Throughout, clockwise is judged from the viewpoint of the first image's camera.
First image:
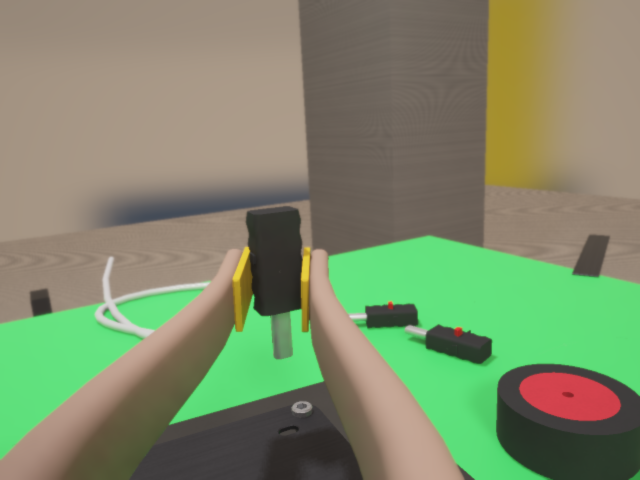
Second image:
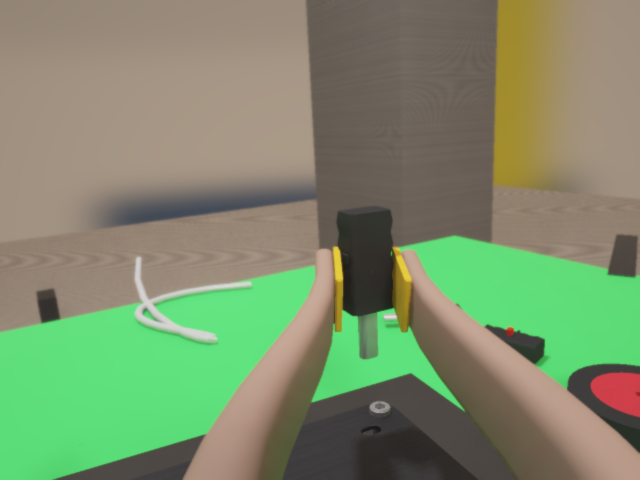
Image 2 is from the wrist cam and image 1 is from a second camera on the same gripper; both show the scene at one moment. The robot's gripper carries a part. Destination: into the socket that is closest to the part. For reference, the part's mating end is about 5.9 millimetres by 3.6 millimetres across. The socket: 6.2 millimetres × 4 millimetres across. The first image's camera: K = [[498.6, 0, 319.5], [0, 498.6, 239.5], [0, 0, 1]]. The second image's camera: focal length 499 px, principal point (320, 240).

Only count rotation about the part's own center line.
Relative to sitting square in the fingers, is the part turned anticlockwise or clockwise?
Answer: Anticlockwise
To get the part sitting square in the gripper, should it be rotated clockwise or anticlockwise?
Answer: Clockwise
